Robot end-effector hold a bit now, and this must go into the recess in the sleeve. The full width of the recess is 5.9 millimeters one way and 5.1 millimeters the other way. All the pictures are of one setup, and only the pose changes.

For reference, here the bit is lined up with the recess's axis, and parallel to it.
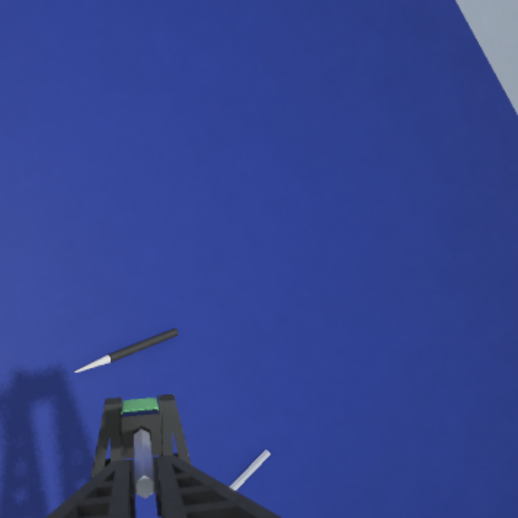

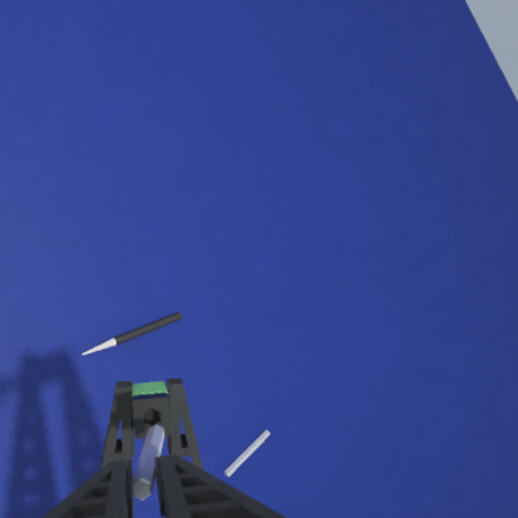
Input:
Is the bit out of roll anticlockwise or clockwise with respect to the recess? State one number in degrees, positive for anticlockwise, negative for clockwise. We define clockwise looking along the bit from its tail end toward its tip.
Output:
1
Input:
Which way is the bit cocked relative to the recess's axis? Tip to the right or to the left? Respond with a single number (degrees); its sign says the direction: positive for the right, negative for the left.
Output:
7
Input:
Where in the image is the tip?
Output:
[156, 432]
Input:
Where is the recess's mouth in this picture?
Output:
[152, 418]
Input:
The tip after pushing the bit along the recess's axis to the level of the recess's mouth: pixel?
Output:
[154, 421]
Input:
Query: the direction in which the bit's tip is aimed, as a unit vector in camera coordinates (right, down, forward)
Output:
[-0.04, -0.02, 1.00]

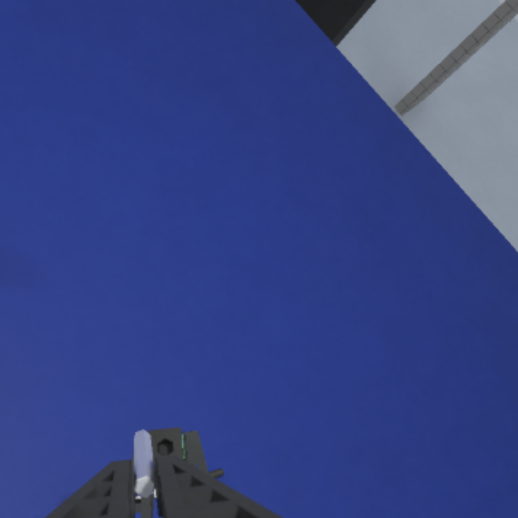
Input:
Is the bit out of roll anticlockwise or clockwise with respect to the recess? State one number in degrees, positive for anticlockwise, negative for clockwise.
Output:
-16
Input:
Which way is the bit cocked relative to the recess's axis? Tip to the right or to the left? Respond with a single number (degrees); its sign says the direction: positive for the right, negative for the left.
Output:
-7
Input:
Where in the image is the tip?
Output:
[141, 437]
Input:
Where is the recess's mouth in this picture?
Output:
[165, 447]
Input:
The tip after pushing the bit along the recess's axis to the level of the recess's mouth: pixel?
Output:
[149, 450]
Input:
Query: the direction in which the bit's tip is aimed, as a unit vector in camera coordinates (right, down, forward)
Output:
[-0.15, 0.02, 0.99]

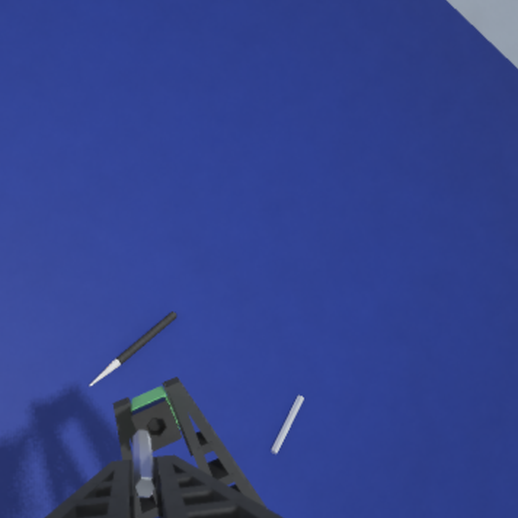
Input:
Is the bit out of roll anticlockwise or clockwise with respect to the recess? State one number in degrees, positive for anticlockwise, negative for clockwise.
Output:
-2
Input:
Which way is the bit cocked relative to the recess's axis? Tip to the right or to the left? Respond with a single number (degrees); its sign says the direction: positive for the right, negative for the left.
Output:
0
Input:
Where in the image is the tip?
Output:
[141, 437]
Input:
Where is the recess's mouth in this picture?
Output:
[156, 427]
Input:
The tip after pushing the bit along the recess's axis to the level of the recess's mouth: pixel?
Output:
[141, 437]
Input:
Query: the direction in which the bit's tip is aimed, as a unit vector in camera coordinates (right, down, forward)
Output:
[-0.15, 0.02, 0.99]

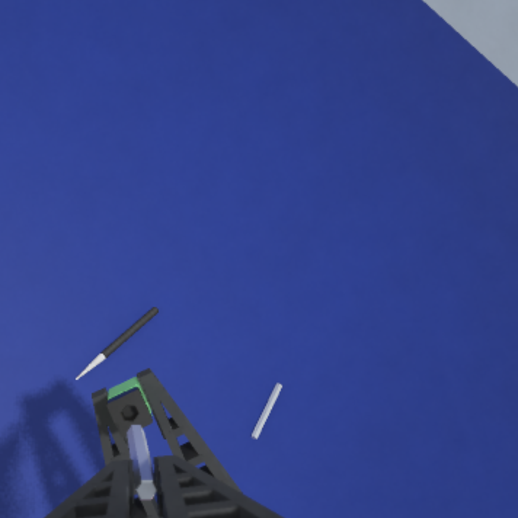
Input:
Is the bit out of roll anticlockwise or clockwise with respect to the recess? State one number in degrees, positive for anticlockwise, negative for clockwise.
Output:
2
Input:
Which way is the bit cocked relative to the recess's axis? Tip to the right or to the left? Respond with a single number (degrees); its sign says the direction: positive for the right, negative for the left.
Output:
-2
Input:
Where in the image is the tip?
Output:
[135, 432]
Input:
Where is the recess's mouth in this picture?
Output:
[129, 413]
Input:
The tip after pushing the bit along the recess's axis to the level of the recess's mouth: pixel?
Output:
[134, 414]
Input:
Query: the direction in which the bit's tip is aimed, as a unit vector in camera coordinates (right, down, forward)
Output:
[-0.20, -0.03, 0.98]

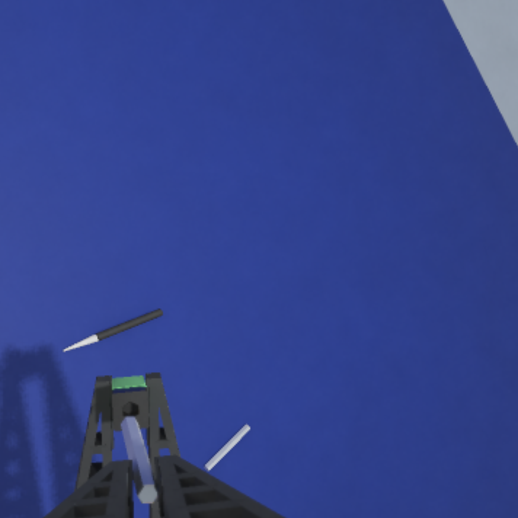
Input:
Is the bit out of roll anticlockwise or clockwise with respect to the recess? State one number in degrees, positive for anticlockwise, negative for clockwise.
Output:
23
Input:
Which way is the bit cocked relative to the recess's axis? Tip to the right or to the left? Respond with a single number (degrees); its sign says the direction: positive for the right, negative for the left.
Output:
-4
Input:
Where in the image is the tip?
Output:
[129, 423]
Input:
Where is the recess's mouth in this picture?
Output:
[130, 410]
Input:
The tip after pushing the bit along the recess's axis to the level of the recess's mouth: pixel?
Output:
[128, 407]
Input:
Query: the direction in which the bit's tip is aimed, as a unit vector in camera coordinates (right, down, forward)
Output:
[-0.25, -0.11, 0.96]
